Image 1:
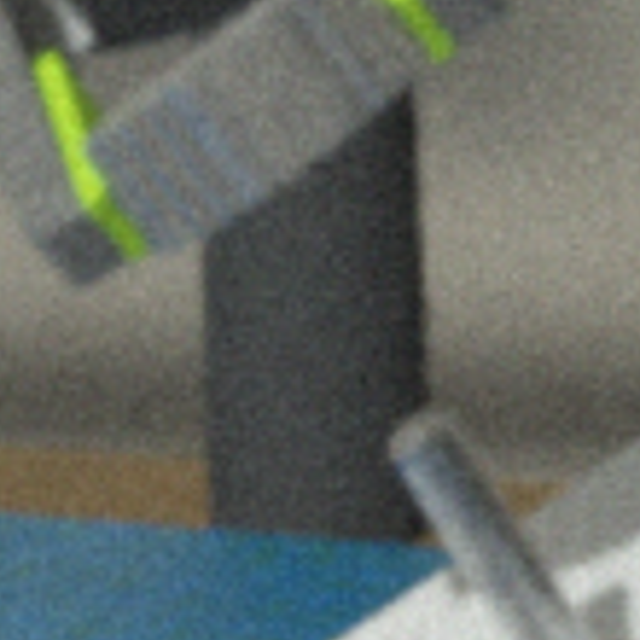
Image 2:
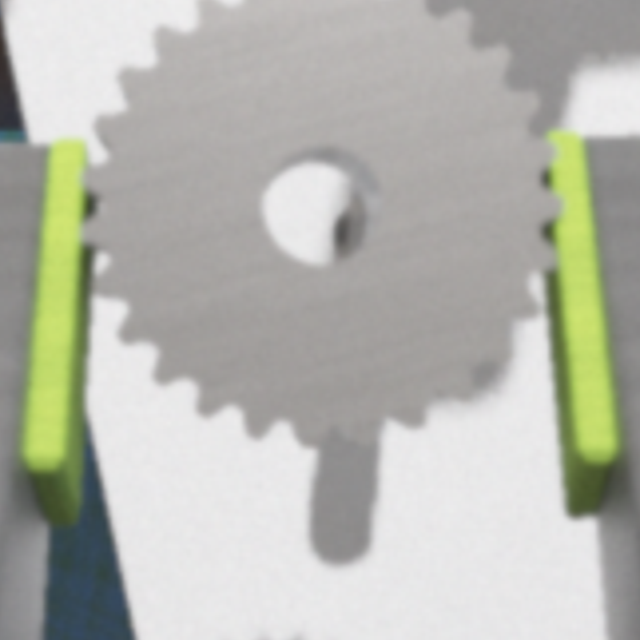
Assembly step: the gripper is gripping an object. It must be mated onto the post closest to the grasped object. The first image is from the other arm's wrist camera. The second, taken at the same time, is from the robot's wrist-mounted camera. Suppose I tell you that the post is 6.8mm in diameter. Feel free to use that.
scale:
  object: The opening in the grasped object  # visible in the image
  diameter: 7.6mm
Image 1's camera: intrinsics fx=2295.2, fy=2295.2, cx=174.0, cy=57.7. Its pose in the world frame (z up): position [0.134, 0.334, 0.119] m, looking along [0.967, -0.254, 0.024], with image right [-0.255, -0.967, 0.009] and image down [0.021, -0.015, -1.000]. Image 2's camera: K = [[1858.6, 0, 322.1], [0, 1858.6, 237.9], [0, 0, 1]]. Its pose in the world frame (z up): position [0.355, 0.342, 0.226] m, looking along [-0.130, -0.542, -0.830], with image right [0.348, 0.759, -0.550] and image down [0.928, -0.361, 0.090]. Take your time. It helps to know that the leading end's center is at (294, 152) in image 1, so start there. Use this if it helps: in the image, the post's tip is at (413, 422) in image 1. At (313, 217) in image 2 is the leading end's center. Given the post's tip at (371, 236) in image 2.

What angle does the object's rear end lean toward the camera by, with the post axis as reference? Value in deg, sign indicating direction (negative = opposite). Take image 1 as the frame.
1

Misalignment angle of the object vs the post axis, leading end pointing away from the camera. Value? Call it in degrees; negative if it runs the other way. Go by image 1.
1

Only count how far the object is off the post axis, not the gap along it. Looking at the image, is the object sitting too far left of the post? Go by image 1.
No

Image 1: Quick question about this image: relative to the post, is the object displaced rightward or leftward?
It's displaced rightward.

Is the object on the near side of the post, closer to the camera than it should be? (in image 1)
Yes

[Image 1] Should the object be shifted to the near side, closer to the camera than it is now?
No

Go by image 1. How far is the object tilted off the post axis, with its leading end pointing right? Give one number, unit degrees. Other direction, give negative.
4

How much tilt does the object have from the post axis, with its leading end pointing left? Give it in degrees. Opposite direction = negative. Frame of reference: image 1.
-4
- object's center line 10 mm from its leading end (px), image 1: (229, 66)
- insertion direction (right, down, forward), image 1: [0.54, 0.84, 0.03]
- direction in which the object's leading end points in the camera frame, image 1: [0.60, 0.80, 0.04]
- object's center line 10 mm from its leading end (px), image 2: (321, 207)
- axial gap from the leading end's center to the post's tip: 27.3 mm
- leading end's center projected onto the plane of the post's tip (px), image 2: (321, 231)
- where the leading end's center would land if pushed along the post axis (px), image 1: (452, 400)
